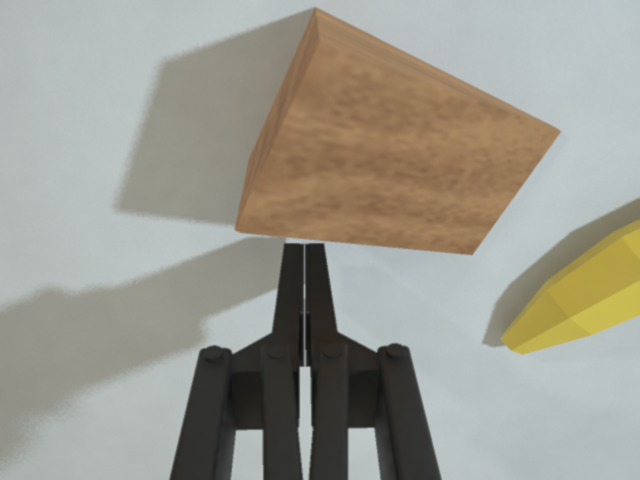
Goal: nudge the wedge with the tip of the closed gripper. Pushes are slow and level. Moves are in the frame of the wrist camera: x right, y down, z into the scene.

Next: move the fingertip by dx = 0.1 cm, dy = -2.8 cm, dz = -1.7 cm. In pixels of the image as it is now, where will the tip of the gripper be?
[307, 176]

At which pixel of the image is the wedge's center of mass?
[373, 146]

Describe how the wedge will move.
It slides, and turns clockwise by about 20° (seen from above).

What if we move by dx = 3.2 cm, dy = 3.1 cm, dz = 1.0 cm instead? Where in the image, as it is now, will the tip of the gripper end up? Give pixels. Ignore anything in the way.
[397, 355]

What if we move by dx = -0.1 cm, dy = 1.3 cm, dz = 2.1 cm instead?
[304, 302]

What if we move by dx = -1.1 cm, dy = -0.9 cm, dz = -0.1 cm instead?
[270, 241]

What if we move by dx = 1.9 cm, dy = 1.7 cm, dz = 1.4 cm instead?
[358, 315]
